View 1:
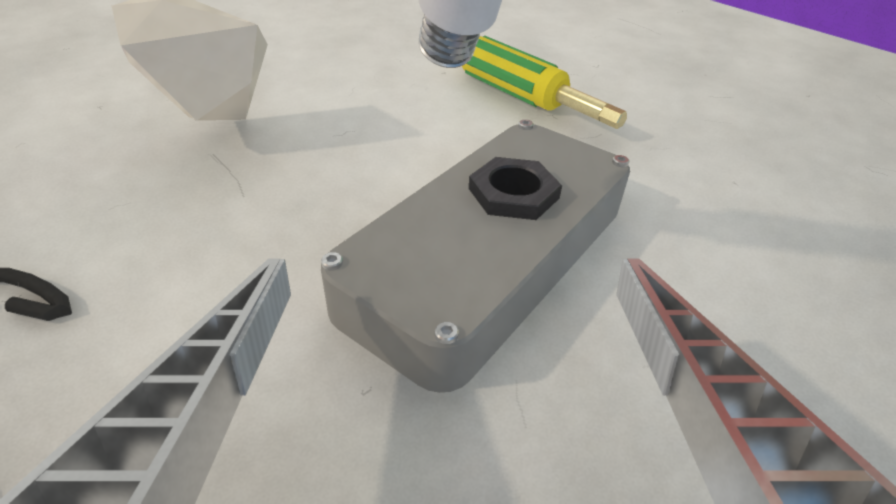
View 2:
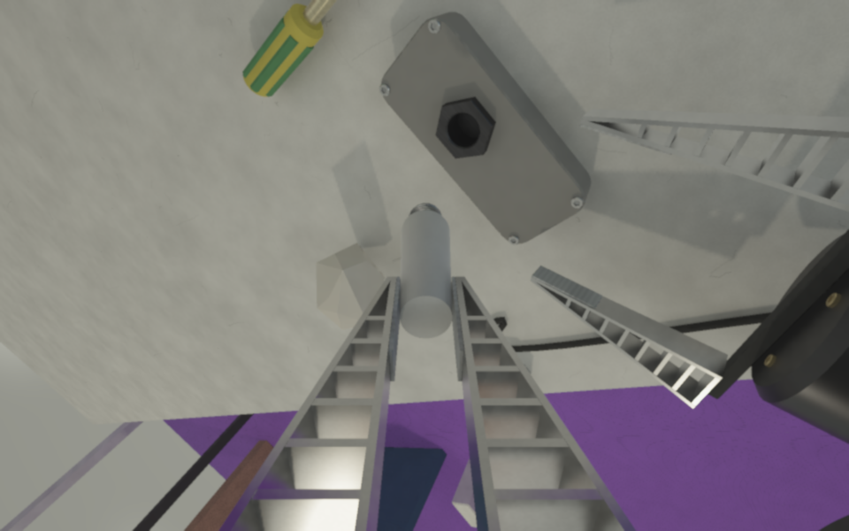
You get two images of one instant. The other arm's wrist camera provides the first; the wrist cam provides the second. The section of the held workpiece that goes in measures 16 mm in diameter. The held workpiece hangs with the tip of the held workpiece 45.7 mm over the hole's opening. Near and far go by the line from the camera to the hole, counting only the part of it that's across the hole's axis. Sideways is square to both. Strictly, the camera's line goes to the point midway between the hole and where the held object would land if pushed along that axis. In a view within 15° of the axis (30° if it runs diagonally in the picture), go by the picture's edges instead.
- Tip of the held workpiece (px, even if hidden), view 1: [445, 47]
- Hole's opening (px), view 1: [515, 179]
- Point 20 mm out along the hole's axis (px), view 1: [523, 126]
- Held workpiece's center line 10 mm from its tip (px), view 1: [453, 19]
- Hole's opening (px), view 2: [462, 131]
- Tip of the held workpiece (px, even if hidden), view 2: [425, 218]
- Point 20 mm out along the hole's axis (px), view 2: [446, 144]
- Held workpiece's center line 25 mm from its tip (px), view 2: [425, 242]
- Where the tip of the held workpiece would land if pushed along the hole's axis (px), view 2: [462, 178]
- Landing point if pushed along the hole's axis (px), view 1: [441, 182]
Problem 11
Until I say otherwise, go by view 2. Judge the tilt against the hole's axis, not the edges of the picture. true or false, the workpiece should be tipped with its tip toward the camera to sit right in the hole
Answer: true
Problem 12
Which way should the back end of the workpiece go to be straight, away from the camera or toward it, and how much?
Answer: Away from the camera, 23 degrees.
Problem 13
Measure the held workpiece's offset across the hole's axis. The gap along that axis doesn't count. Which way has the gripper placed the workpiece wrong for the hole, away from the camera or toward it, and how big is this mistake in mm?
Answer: Away from the camera, 19.0 mm.
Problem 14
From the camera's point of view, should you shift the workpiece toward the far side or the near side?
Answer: The near side
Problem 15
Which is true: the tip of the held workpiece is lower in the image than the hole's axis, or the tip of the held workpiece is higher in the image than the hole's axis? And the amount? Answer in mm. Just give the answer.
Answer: 17.0 mm lower
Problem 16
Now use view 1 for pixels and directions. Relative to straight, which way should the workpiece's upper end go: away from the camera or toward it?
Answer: Its upper end should go away from the camera.
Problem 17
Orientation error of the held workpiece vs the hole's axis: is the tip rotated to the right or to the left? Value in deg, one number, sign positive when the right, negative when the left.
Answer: -13
